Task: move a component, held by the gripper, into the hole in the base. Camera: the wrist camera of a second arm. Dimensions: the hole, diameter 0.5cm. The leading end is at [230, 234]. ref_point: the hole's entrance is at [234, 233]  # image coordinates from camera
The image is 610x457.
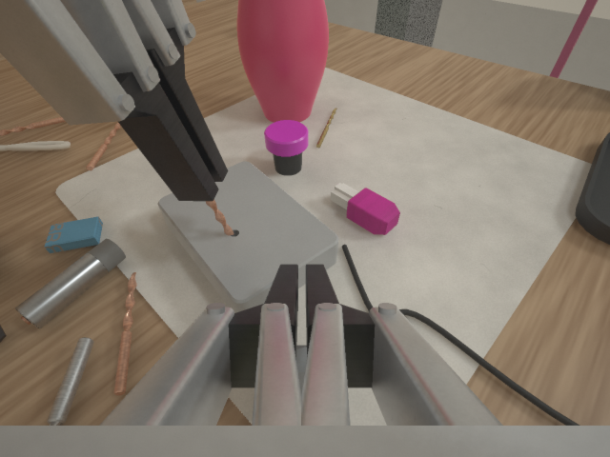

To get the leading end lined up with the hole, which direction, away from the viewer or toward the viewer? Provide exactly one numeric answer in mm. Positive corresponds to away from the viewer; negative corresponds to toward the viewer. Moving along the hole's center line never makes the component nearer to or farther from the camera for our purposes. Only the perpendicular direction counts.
0

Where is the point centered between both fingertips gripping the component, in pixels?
[203, 185]

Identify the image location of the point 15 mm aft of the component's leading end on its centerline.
[218, 214]

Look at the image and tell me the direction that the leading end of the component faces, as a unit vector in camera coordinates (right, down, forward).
[0.22, 0.61, 0.76]

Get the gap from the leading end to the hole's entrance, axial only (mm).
1

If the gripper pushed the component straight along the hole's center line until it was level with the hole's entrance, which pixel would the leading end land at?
[230, 234]

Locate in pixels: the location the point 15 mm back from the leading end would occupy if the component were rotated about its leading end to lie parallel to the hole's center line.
[224, 212]

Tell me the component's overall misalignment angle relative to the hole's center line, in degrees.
12
